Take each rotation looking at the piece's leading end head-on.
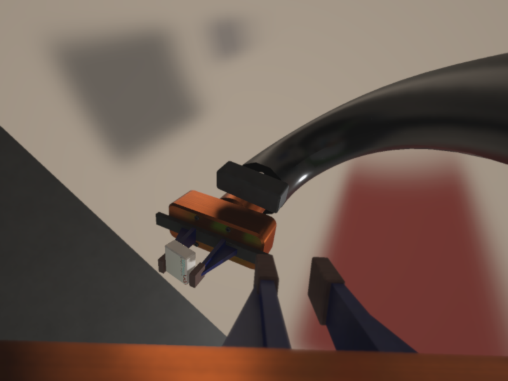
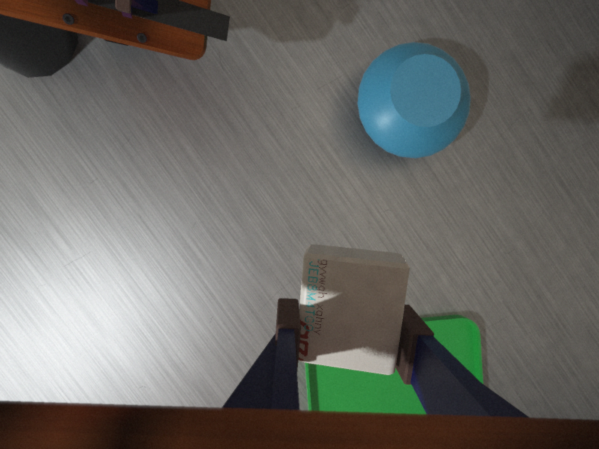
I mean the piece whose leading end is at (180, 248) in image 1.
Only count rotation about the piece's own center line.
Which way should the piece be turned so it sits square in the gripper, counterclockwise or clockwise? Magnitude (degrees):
10° counterclockwise

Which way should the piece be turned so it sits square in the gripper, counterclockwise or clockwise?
Counterclockwise
